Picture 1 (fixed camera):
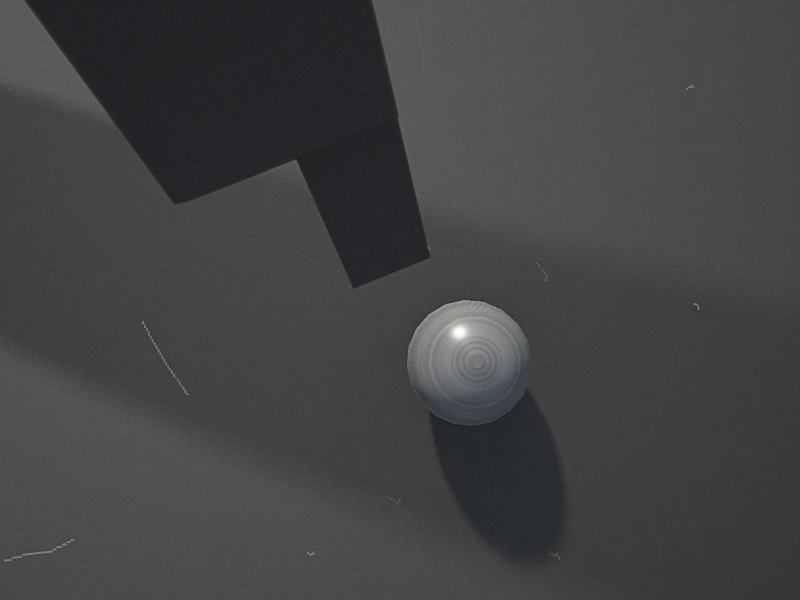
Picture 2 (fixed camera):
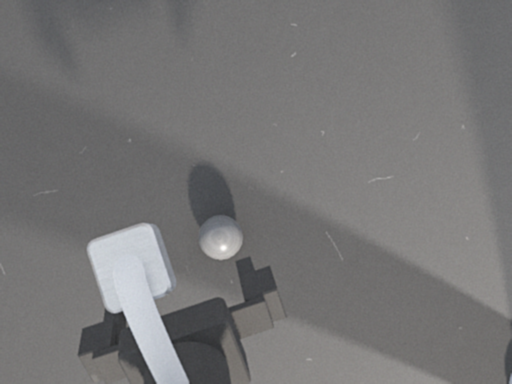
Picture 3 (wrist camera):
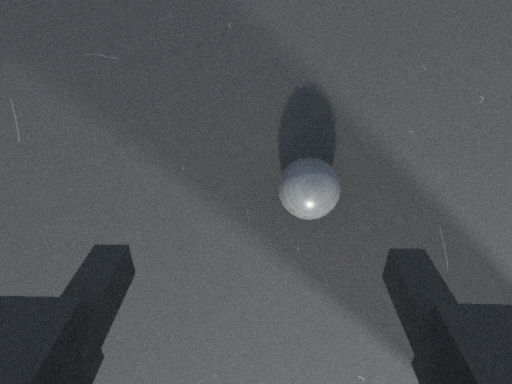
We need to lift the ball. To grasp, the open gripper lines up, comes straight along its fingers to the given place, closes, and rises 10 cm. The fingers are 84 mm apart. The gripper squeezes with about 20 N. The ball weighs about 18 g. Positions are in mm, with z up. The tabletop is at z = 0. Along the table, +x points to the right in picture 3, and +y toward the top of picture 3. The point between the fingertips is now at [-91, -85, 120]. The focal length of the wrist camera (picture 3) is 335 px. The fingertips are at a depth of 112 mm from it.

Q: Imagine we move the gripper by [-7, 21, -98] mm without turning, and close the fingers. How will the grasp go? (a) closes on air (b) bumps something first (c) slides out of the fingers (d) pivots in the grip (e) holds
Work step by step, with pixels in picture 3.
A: Open fingertips: [180, 192] and [315, 194]
Their height above the table: 22 mm
Way in: a finger hits the ball at [319, 207].
Answer: b
